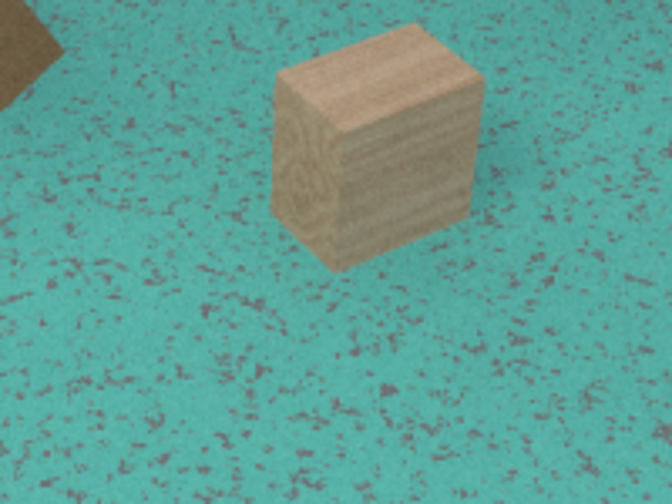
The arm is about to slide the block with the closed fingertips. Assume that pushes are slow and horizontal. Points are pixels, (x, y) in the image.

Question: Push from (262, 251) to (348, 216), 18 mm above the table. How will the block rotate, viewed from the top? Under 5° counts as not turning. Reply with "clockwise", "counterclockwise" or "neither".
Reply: counterclockwise
